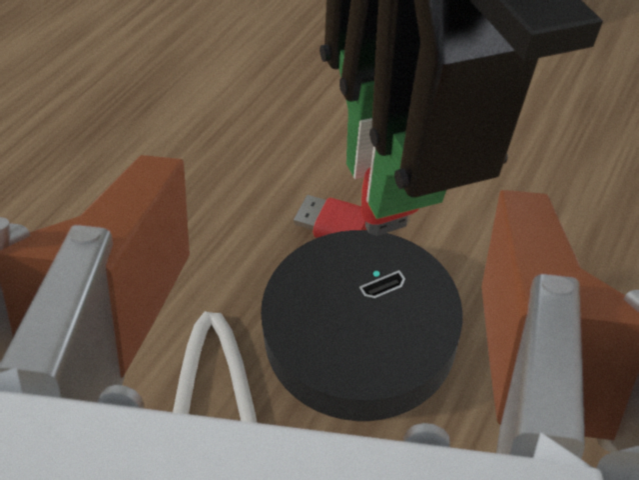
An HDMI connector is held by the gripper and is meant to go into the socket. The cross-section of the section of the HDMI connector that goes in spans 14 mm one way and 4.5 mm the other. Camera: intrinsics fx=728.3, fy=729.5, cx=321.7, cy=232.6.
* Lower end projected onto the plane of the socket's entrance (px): (384, 285)
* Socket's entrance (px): (383, 285)
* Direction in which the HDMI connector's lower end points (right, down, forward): [0.01, 0.56, 0.83]
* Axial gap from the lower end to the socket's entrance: 3.22 cm
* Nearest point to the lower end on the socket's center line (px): (388, 225)
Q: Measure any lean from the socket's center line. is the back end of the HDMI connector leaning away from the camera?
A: no
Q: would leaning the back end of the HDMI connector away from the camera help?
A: yes
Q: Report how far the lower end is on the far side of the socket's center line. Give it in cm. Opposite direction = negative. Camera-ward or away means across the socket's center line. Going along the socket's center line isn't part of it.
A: -0.01
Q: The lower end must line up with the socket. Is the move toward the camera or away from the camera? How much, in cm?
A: 0.01 cm away
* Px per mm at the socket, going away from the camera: 2.4
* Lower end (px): (389, 226)
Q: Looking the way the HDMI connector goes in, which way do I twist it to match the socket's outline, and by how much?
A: Counterclockwise, 6°
